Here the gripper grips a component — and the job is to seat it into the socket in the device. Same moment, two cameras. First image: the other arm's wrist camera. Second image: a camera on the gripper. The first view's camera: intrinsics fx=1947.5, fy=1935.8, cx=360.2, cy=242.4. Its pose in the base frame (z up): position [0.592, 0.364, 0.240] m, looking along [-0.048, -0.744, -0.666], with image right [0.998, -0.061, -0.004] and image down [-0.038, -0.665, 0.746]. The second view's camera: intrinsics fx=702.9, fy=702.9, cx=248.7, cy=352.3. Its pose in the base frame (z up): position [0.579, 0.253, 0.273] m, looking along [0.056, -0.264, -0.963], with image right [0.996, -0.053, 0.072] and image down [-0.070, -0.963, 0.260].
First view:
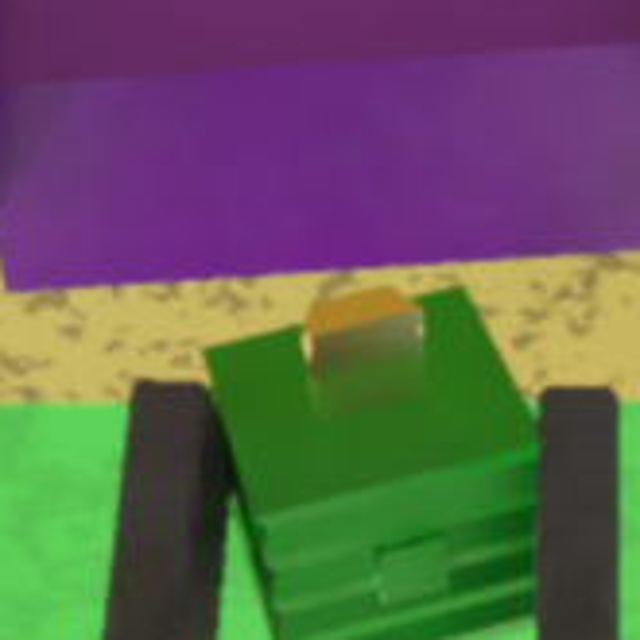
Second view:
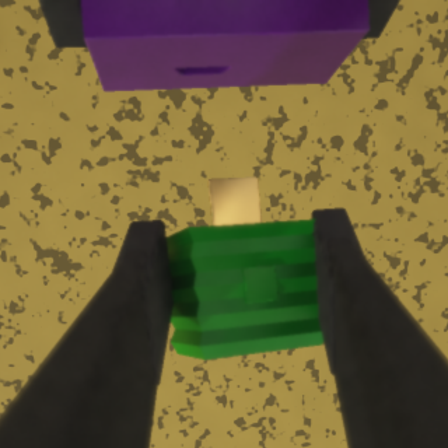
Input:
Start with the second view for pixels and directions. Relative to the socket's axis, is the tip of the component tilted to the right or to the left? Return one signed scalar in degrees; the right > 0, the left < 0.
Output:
-2
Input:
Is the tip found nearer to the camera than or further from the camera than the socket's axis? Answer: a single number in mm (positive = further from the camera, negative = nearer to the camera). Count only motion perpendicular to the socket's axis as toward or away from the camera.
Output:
0.4
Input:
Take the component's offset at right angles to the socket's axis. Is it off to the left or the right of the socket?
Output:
right
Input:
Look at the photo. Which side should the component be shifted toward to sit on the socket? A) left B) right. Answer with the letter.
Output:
A
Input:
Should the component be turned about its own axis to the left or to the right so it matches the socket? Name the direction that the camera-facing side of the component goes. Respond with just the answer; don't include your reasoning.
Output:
left
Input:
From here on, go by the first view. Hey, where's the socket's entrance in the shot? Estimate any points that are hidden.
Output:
[287, 113]
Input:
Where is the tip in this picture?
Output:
[356, 307]
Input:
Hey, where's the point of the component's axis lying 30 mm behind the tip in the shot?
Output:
[388, 575]
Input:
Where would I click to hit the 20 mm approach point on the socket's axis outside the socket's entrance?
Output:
[309, 325]
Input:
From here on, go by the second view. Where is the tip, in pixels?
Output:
[230, 179]
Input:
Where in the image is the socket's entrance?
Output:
[202, 71]
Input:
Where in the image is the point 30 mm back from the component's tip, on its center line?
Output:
[246, 348]
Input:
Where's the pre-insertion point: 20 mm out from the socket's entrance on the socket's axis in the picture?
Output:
[210, 188]
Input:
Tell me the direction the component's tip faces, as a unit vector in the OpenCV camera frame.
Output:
[-0.10, -0.99, -0.09]
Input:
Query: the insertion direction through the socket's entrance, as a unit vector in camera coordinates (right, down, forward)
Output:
[-0.06, -0.99, -0.11]
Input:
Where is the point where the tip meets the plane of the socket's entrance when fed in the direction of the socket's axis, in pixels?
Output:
[223, 70]
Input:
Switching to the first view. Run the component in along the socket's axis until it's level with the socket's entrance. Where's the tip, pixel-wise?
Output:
[339, 109]
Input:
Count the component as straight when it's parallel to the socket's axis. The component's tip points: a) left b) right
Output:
a
